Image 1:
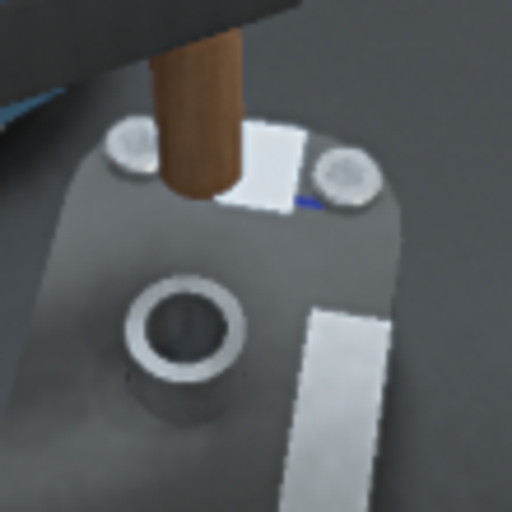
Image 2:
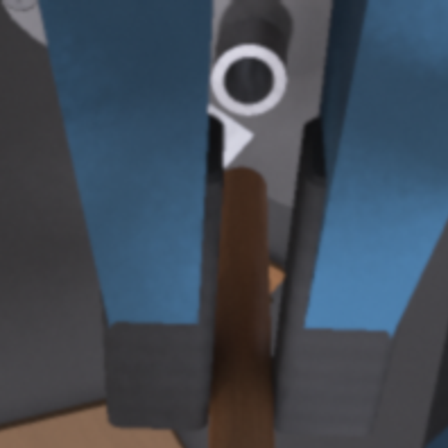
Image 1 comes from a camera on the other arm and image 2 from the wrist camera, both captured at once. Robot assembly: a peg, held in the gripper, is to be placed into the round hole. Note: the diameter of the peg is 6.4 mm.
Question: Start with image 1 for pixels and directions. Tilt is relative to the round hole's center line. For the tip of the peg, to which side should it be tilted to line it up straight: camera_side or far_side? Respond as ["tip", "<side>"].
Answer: ["tip", "far_side"]
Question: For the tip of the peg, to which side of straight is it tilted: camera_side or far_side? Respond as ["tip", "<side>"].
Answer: ["tip", "camera_side"]
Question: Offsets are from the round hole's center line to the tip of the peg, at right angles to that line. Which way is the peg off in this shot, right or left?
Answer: It's off to the right.
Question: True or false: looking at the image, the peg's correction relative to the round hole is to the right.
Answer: False
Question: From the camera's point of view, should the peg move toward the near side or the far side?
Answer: Toward the near side.
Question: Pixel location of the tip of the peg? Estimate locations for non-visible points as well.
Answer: (201, 169)
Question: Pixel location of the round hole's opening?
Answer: (185, 327)
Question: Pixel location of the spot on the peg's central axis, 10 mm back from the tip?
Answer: (196, 77)
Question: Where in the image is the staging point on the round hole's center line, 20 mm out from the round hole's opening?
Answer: (180, 177)
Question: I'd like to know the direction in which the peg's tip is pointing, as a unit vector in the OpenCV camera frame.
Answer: [0.06, 0.77, 0.64]
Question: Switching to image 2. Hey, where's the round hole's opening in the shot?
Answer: (248, 81)
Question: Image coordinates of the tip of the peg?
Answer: (240, 187)
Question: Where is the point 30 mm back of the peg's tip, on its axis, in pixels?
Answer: (241, 366)
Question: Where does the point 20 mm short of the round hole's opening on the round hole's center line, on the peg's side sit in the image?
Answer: (240, 175)
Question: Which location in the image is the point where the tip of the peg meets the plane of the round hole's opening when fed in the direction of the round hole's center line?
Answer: (248, 93)
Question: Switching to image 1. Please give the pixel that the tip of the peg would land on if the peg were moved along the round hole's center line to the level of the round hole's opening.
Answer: (204, 320)
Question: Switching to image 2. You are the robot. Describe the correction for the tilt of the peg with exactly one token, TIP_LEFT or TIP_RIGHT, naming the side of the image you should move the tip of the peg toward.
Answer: TIP_RIGHT
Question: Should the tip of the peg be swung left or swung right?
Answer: It should be swung right.
